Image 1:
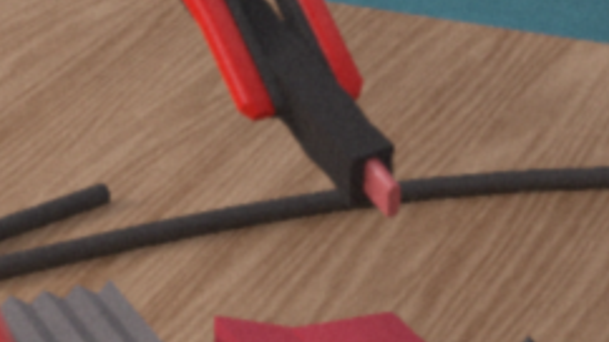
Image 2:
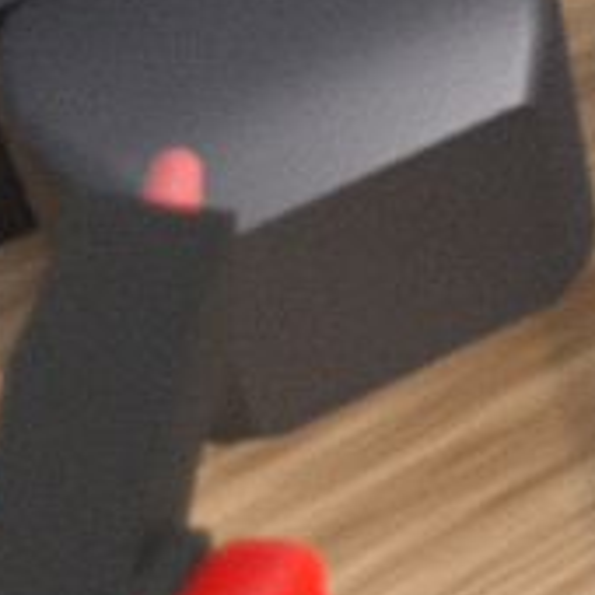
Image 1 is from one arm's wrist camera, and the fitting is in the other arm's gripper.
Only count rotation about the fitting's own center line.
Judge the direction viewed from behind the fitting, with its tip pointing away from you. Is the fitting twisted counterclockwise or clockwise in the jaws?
clockwise
